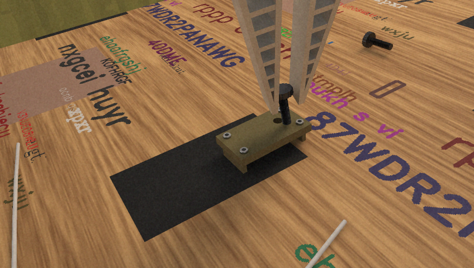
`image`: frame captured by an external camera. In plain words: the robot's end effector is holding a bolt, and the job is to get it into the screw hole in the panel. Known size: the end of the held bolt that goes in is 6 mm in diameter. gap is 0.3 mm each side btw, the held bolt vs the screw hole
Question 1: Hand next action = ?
Tilt the bolt's rear end 7 deg to the right and 3 deg toward the viewer, pivoting on its lower end. Shift the bolt 5.9 mm to the left and 5.9 mm away from the viewer. Then guide it straight in.
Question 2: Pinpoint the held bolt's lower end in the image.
(286, 122)
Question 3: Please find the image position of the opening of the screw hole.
(277, 120)
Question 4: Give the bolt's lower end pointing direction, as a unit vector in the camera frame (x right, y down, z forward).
[0.21, 0.81, 0.54]
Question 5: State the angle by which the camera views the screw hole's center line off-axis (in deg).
54
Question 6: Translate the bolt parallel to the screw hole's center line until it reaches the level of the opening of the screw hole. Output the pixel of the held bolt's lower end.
(287, 125)
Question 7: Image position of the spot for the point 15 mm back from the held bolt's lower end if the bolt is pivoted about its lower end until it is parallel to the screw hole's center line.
(286, 103)
